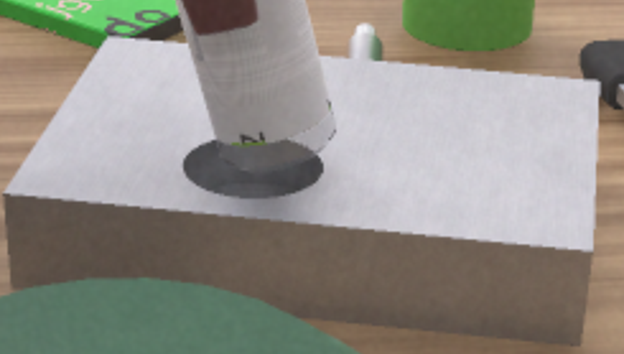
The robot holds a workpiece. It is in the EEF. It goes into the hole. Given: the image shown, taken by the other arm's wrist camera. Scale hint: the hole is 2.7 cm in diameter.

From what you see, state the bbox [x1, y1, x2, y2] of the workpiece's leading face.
[233, 127, 328, 172]

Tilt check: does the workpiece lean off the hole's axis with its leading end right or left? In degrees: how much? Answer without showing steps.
15° right

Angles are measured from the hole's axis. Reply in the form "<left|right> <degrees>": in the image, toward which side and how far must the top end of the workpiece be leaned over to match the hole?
right 15

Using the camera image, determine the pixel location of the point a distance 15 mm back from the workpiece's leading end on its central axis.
(261, 77)

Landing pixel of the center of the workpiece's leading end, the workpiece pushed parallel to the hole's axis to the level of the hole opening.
(280, 165)

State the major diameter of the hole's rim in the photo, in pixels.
141

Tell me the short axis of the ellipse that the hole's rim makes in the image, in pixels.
63

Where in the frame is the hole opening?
(253, 165)

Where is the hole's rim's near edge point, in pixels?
(252, 198)

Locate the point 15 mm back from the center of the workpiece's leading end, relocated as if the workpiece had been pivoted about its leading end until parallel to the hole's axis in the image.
(282, 76)

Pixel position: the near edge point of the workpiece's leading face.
(280, 169)

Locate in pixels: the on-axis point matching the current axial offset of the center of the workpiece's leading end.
(253, 149)

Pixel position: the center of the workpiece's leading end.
(281, 149)

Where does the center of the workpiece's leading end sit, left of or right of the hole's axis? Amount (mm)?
5.3 mm right

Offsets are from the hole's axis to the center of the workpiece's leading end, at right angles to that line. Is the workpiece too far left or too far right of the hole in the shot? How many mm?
Right, 5.3 mm
